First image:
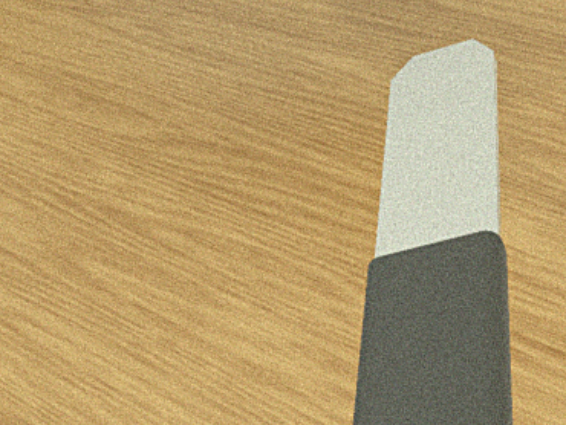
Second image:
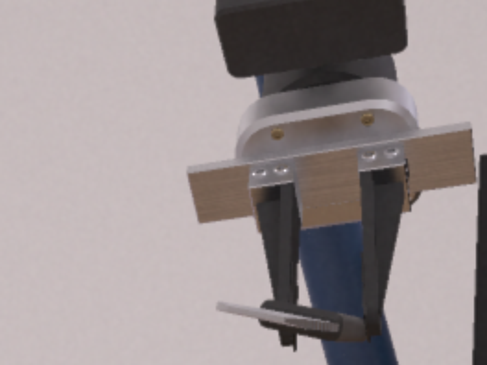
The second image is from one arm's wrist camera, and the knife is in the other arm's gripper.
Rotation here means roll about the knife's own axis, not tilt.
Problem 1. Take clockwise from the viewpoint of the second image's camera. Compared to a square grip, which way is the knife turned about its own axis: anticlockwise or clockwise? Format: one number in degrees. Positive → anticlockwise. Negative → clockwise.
-19
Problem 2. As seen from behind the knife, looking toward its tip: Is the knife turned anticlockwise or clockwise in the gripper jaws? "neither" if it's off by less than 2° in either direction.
anticlockwise
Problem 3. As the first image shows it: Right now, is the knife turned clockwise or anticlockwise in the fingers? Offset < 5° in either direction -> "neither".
anticlockwise
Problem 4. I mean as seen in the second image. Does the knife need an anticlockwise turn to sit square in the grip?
yes
